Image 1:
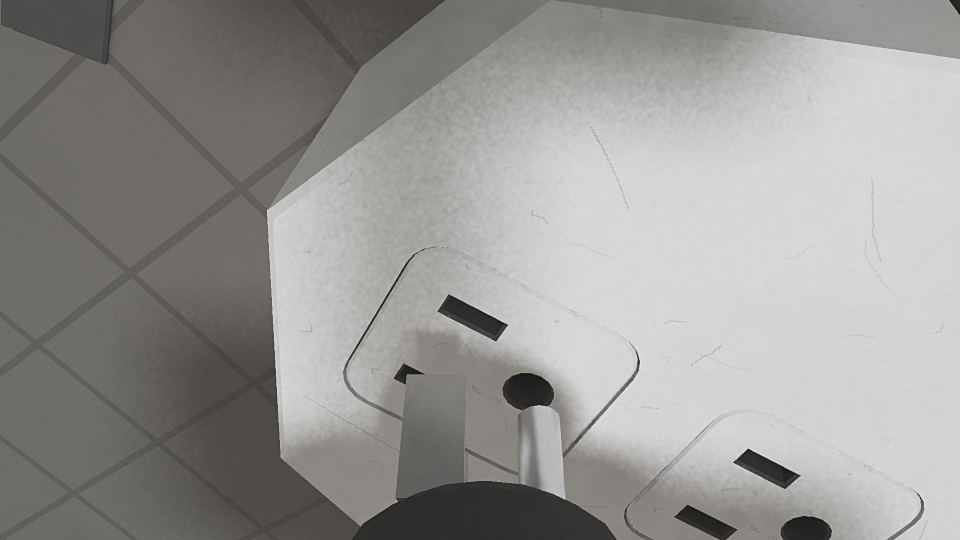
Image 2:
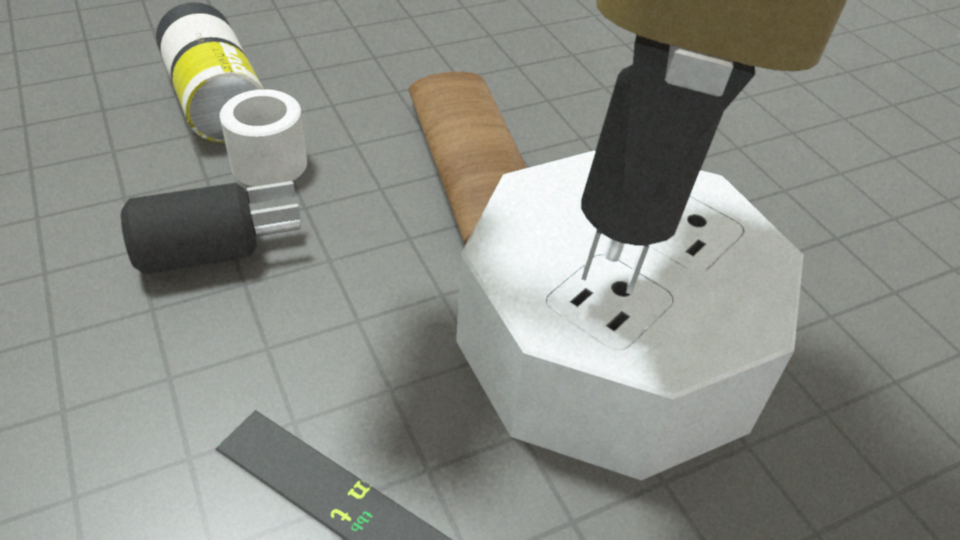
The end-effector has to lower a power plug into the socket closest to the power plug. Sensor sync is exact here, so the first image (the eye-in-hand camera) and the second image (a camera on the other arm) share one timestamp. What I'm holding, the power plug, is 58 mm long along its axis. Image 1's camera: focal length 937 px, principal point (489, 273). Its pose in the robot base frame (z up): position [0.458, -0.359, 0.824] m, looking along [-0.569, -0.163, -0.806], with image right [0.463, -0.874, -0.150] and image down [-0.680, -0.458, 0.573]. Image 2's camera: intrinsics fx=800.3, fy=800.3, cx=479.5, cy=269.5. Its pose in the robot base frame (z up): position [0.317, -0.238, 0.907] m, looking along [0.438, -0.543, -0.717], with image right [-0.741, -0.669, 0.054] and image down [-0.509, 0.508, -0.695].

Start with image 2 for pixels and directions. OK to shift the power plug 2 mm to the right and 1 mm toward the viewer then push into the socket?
Not yet. Tilt the power plug's tail end 4 degrees to the left and 9 degrees toward the viewer, pivoting on its leading end. Twist it 28 degrees clockwise, as seen from its tail end. Then make that move, and slide it straight in.
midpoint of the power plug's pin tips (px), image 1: (485, 416)
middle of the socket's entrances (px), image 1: (486, 371)
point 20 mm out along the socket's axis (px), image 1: (456, 497)
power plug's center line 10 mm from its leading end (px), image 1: (484, 490)
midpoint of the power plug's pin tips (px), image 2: (609, 270)
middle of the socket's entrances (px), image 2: (610, 299)
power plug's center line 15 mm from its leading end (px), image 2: (624, 226)
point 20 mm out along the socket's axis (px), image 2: (622, 249)
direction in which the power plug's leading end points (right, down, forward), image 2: [-0.17, 0.77, 0.62]
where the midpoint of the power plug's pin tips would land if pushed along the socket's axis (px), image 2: (603, 294)
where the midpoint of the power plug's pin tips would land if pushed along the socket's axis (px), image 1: (498, 358)
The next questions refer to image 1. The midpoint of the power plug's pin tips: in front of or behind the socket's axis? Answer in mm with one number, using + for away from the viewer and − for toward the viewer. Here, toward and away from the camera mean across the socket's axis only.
-2
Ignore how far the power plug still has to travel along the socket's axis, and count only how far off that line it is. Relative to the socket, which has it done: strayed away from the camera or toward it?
toward
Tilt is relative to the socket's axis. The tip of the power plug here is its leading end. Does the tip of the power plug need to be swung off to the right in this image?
Yes.
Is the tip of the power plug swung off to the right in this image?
No.
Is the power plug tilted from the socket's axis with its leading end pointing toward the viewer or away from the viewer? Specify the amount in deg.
3 degrees toward
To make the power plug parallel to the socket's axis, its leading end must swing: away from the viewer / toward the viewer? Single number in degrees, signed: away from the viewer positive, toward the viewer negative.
3
